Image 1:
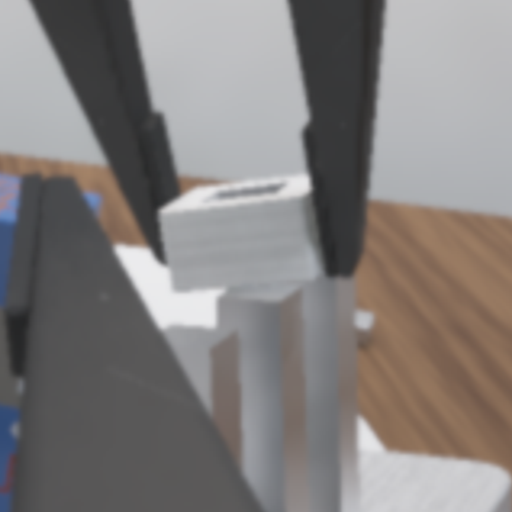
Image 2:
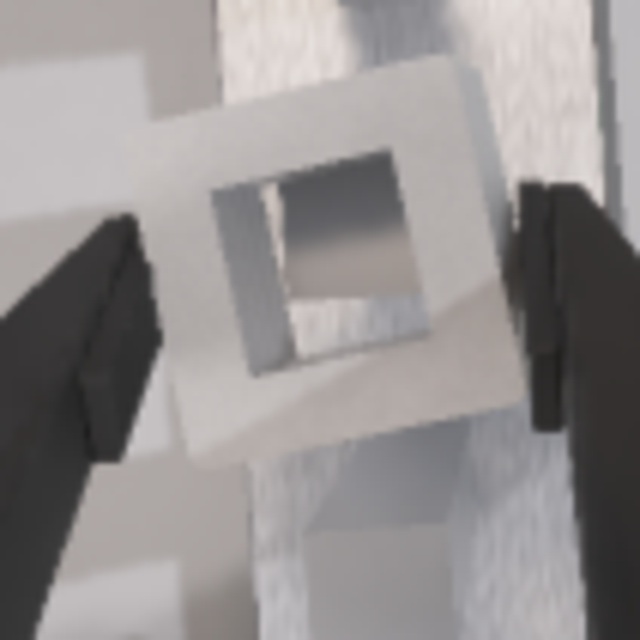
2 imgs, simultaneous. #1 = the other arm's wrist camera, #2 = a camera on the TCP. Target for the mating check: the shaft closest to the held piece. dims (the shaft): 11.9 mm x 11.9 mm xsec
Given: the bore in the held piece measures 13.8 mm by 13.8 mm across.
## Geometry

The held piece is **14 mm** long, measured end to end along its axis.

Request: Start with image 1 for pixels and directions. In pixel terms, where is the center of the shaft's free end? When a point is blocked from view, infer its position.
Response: (259, 291)

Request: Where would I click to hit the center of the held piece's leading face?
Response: (258, 271)

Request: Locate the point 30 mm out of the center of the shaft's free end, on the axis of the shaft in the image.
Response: (253, 122)

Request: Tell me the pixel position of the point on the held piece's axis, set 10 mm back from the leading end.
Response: (249, 215)

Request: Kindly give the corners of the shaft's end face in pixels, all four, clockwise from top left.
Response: (215, 296), (240, 281), (302, 285), (279, 301)

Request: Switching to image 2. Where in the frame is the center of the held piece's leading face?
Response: (362, 253)

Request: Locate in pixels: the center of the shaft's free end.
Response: (354, 224)

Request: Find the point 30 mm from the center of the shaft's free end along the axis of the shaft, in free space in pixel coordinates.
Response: (312, 233)

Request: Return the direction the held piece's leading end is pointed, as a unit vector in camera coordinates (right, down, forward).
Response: [0.15, -0.01, 0.99]

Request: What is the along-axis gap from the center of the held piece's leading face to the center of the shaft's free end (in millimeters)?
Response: 4.2

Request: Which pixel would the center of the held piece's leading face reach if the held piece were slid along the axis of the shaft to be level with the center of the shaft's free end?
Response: (366, 251)

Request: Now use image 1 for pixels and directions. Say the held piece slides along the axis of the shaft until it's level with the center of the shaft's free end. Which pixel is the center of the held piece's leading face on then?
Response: (259, 294)

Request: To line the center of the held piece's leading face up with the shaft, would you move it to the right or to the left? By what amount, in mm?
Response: 0.0 mm

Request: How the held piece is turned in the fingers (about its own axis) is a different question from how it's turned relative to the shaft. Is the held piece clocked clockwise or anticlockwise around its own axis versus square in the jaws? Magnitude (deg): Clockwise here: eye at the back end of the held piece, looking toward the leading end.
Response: 9 degrees anticlockwise

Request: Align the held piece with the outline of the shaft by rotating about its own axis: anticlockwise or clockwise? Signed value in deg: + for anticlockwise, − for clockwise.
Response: -9

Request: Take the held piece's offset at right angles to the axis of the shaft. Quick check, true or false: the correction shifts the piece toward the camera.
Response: False

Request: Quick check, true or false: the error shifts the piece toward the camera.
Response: True

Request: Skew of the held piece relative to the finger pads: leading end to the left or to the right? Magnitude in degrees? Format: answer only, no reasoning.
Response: 7 degrees right

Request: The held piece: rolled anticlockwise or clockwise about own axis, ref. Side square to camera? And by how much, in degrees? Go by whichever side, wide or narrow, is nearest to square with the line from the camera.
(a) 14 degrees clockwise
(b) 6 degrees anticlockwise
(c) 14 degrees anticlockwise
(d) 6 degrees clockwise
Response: a

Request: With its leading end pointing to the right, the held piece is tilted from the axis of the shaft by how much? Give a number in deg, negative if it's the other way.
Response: 7

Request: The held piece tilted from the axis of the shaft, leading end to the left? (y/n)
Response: No

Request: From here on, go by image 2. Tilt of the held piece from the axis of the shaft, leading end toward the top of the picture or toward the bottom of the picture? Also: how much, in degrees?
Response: 1 degree up
